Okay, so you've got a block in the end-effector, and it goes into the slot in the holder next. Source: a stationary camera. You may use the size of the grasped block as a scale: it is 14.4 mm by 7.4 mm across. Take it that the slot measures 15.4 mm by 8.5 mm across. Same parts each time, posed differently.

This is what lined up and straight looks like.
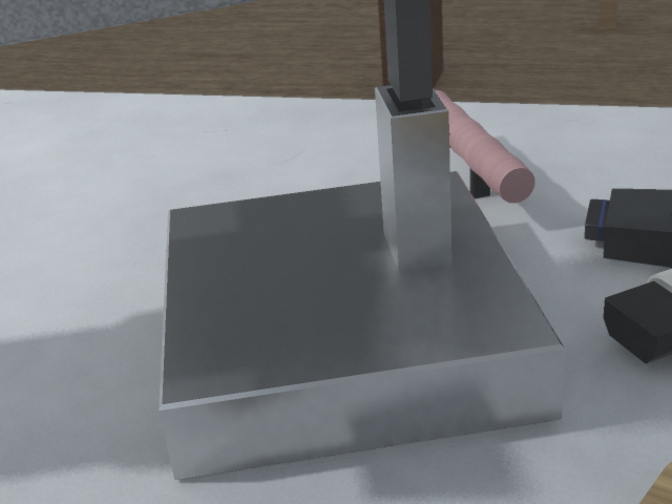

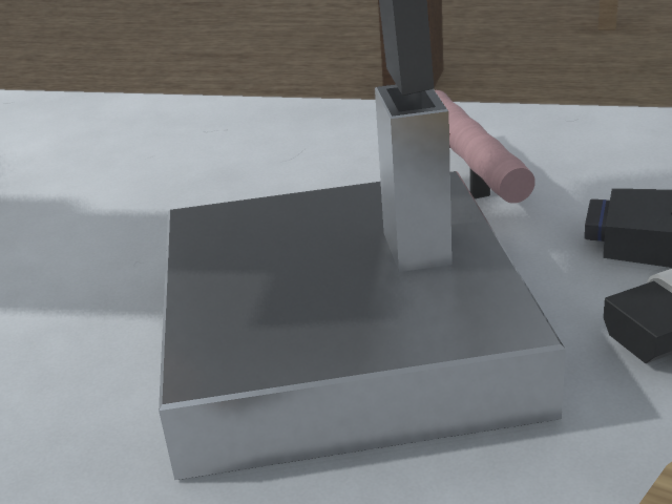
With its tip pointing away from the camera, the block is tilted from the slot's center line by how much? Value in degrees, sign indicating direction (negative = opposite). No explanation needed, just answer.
+8

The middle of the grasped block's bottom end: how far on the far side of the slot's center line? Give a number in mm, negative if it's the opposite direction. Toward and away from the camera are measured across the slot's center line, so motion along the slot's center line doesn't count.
+2

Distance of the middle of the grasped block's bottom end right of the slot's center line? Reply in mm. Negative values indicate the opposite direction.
0

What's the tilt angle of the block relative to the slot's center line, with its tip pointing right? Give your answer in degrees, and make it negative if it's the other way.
+3
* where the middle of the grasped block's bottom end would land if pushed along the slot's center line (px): (410, 94)

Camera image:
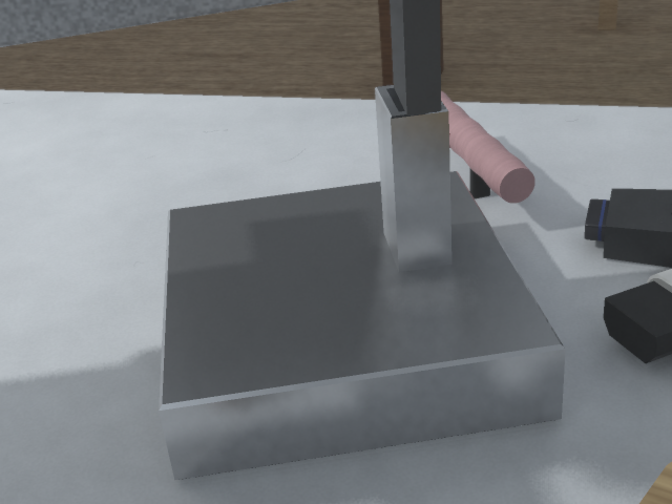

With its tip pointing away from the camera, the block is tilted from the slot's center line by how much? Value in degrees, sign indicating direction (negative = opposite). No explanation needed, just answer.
+5

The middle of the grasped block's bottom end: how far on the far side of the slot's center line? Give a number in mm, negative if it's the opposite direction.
-12

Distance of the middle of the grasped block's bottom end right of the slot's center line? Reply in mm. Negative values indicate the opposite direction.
+1

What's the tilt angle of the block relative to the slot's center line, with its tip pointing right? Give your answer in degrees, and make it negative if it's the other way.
0
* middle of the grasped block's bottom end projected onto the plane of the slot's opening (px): (417, 117)

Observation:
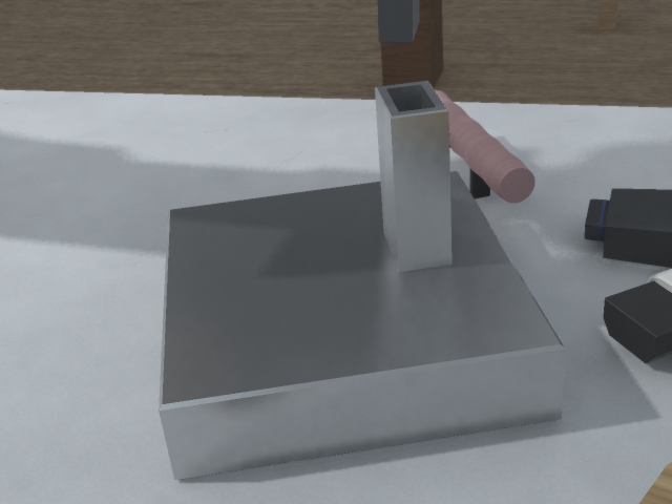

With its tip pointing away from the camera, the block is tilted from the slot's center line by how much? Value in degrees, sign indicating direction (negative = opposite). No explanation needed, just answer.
+1

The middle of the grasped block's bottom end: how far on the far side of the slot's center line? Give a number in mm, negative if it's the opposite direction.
-1

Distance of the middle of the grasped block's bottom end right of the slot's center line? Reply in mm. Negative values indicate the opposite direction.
-2

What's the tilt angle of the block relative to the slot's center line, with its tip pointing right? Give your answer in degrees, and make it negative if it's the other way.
-2
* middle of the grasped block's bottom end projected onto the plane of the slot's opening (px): (402, 99)
